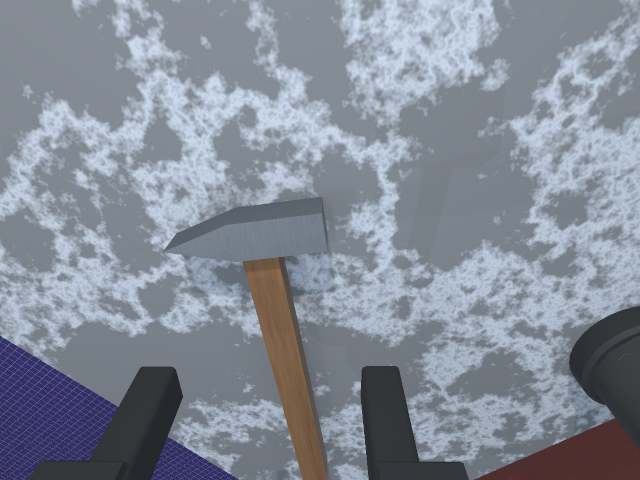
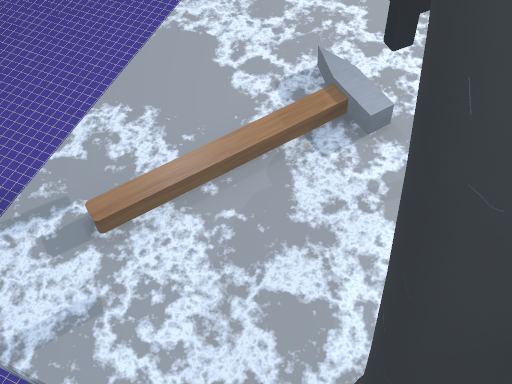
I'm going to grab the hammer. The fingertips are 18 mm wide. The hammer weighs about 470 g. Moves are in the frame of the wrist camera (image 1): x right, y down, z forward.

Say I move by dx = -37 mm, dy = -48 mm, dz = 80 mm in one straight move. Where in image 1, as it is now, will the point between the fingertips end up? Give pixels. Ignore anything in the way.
[225, 252]

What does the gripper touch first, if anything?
Nothing
